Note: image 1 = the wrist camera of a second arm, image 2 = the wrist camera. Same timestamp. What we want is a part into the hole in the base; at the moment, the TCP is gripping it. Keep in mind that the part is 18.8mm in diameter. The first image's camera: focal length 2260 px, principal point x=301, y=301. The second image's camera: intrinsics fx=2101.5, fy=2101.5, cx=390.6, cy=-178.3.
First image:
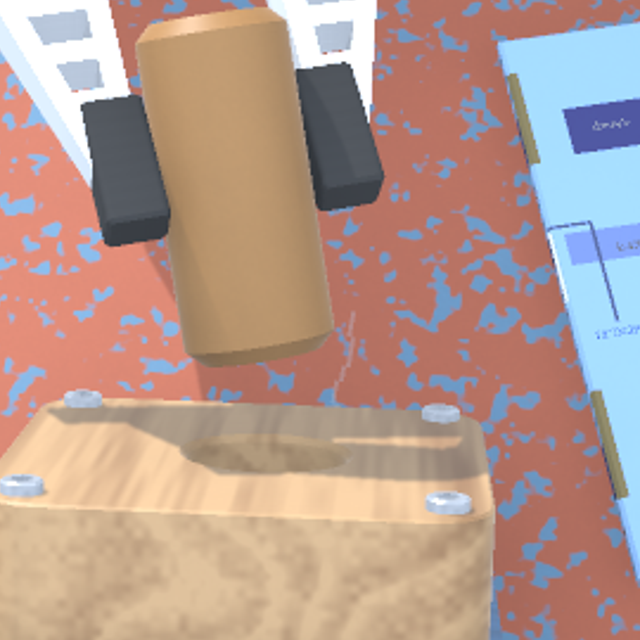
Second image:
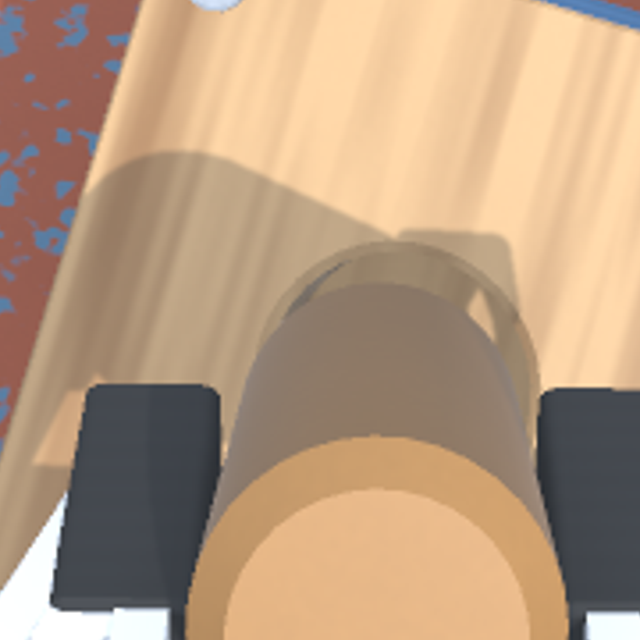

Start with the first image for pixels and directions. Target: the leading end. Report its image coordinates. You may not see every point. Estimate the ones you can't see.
x=262, y=355
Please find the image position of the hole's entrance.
x=266, y=452
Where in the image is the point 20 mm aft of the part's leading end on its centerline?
x=236, y=195
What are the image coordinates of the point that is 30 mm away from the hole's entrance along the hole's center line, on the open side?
x=273, y=212
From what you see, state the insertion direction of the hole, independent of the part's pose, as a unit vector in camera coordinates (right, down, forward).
[-0.03, 0.99, 0.15]
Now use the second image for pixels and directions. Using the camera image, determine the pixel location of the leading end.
x=379, y=415
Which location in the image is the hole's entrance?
x=394, y=390
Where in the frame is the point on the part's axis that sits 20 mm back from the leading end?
x=378, y=504
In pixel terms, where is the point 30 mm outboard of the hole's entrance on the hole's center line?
x=314, y=458
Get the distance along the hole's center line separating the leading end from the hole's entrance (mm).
12
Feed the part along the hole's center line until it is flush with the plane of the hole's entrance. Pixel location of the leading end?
x=406, y=390
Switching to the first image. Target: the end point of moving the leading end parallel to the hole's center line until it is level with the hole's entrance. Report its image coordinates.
x=259, y=452
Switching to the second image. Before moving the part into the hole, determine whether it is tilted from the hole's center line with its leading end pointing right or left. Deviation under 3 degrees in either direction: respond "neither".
Left
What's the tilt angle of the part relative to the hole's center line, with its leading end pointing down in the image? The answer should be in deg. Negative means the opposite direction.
-6
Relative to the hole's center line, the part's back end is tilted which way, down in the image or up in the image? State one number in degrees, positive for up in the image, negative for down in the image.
-6
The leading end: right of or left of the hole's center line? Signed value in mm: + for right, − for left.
1
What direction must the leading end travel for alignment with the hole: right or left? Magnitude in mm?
1 mm left
